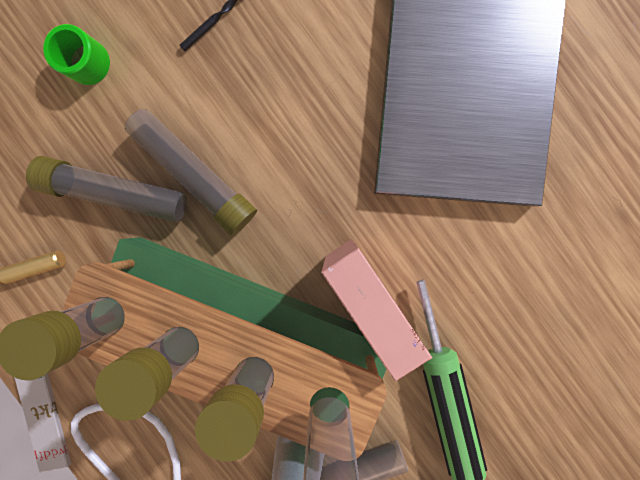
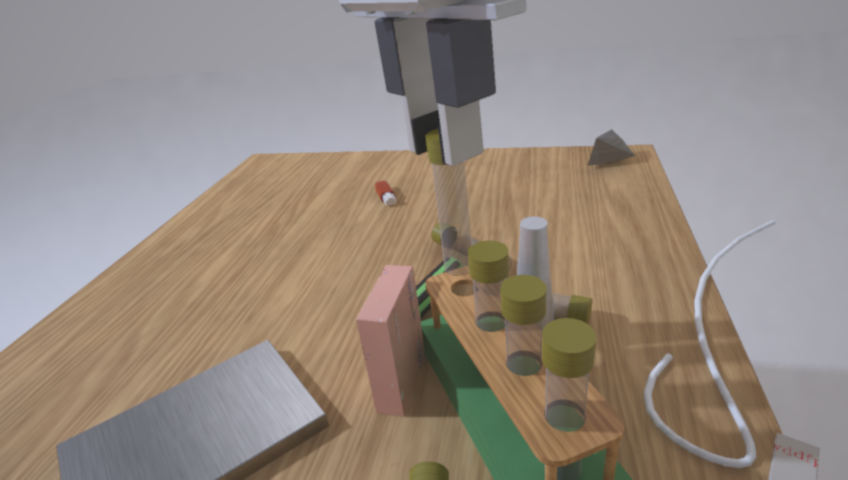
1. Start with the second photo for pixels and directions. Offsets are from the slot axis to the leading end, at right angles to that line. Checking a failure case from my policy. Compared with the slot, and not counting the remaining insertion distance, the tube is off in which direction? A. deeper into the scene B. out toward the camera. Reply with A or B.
B

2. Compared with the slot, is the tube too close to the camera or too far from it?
Too close

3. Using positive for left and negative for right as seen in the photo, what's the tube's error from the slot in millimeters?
+2.6 mm
